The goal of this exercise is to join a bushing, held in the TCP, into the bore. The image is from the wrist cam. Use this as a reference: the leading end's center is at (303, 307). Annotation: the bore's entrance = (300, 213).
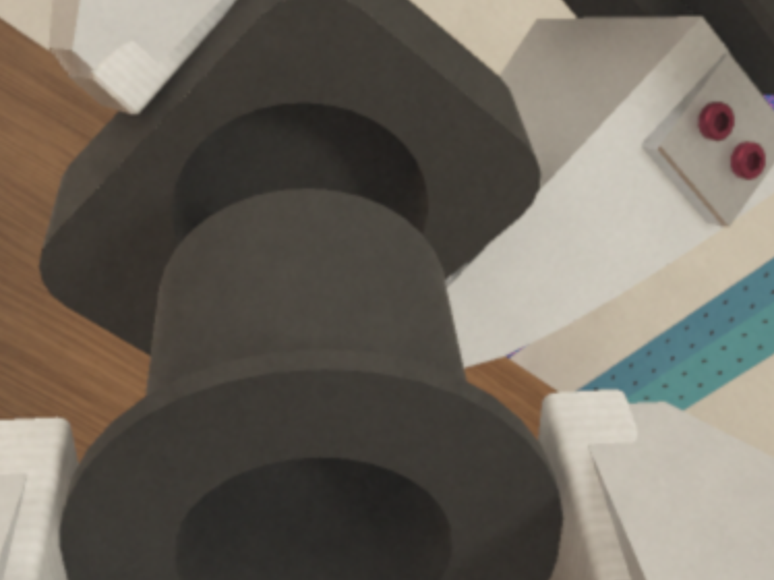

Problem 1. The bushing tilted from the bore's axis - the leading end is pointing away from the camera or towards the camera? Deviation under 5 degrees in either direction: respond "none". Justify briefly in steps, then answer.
If it were straight, the bushing would be seen about 41° from end-on
It's seen about 41° from end-on
Its back end leans 41 - 41 = 0°
Answer: none
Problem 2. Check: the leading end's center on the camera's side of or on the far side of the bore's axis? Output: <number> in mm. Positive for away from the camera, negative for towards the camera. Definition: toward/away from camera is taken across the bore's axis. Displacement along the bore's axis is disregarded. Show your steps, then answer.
Leading end at (303, 307), bore at (300, 213)
Gap along the axis ≈ 20.4 mm
Pushed straight in, it lands at (297, 191)
Its miss has a component of 22.5 px towards the camera
Scale that way ≈ 6.97 px/mm
Offset = 22.5 / 6.97 = 3.2 mm
Answer: -3.2
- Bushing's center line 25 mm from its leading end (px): (312, 511)
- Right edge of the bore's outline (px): (428, 206)
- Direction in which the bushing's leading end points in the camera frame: [-0.05, -0.54, 0.84]
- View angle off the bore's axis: 36 degrees
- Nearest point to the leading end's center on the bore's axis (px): (306, 331)
